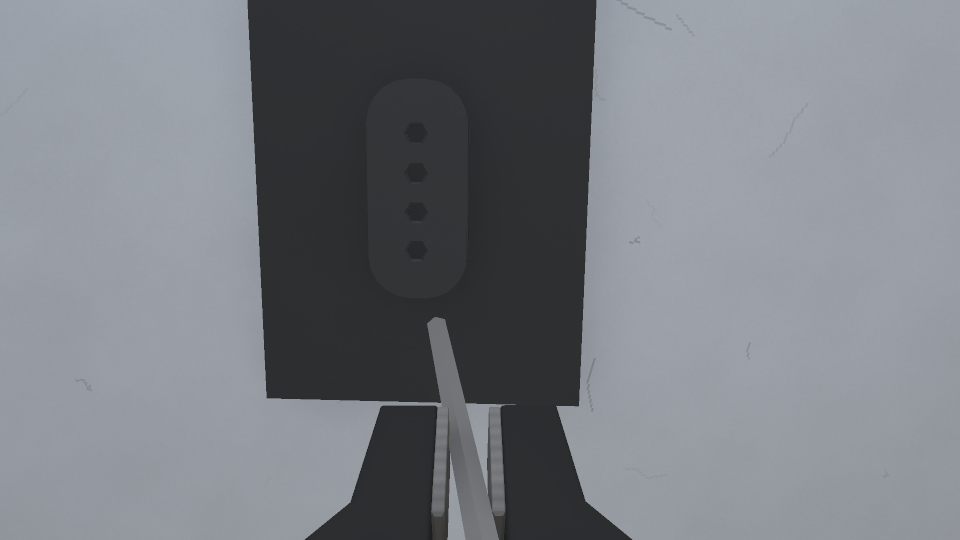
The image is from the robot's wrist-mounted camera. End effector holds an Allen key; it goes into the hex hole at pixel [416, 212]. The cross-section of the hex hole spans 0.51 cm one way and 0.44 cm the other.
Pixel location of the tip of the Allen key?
x=437, y=325
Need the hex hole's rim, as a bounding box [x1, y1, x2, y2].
[407, 204, 425, 221]
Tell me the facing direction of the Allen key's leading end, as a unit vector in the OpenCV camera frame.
[-0.16, -0.36, 0.92]
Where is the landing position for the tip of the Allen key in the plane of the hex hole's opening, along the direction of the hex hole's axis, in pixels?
x=448, y=299
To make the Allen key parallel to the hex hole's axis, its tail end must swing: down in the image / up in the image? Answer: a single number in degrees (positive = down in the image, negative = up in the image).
-12
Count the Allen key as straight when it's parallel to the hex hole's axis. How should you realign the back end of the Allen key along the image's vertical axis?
Tilt it up
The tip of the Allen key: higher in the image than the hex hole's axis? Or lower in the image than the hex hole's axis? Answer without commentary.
lower
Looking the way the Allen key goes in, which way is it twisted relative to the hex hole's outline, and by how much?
Clockwise, 18°
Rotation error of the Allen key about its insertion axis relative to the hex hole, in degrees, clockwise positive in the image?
+18
